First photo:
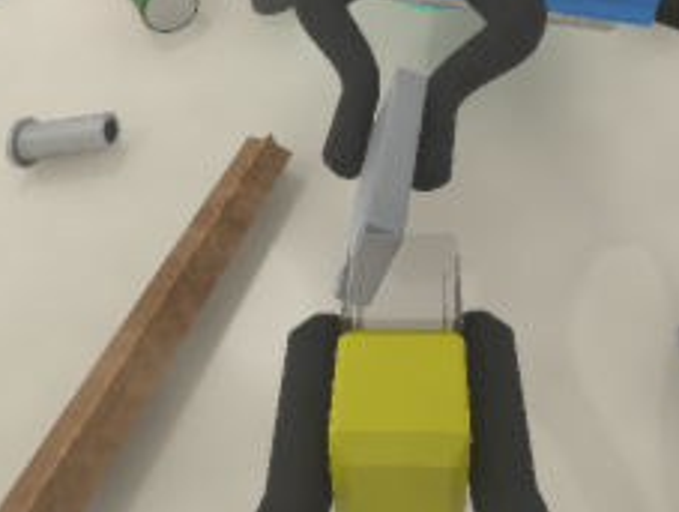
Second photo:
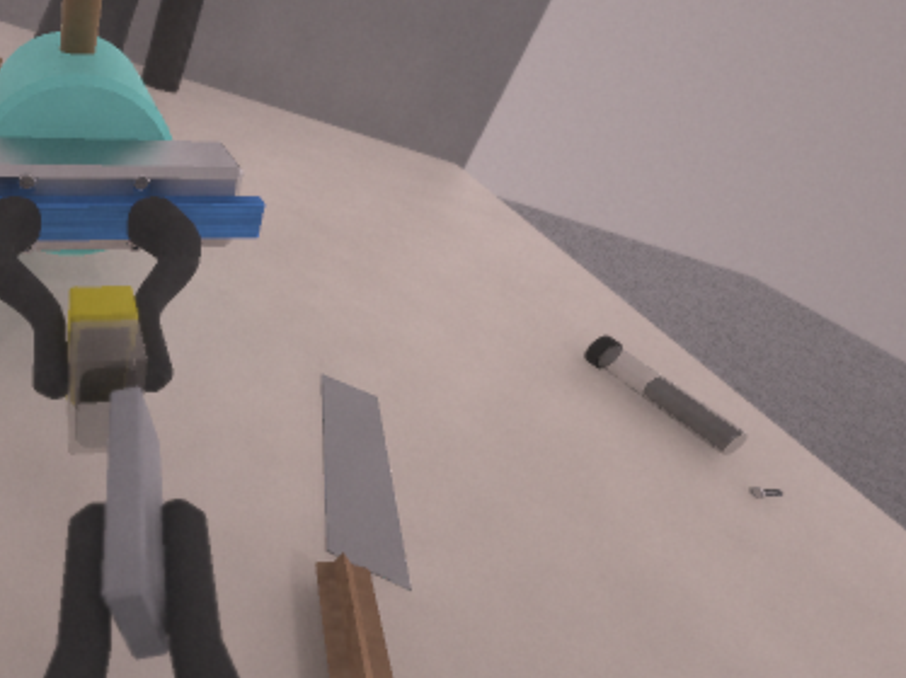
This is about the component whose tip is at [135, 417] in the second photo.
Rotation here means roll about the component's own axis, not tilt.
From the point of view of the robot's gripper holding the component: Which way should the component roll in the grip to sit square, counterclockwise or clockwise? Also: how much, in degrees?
clockwise, 13°
